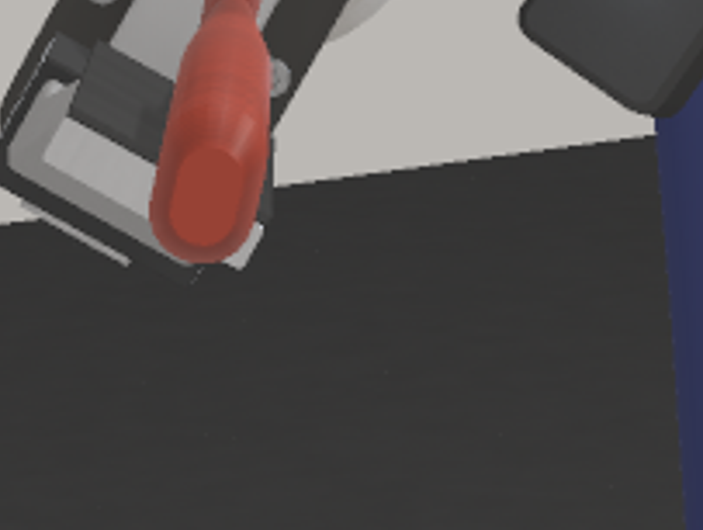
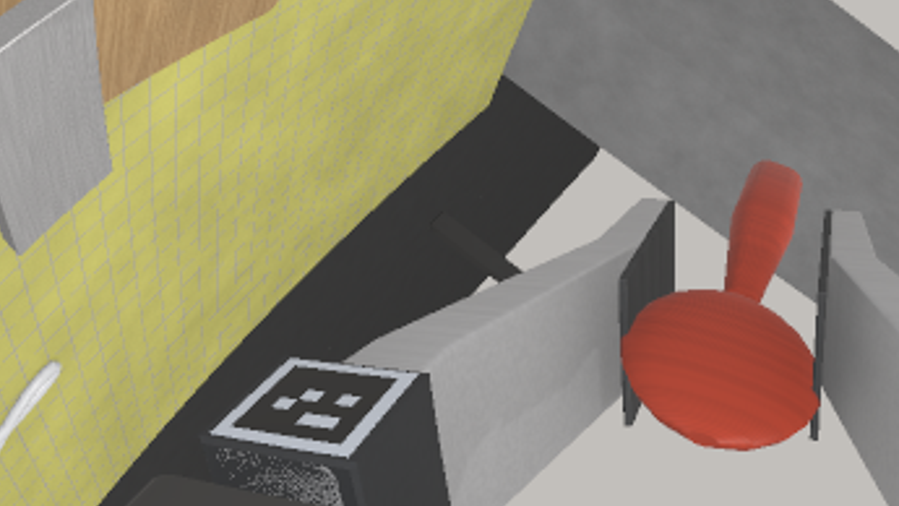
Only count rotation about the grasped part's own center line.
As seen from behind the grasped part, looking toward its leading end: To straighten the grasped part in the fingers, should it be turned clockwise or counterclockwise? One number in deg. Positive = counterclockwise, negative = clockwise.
+16.5

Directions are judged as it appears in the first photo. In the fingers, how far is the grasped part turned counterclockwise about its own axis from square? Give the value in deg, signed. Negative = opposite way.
+16.5

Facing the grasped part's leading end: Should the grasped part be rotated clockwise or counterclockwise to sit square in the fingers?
Clockwise

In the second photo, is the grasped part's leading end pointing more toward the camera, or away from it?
Away
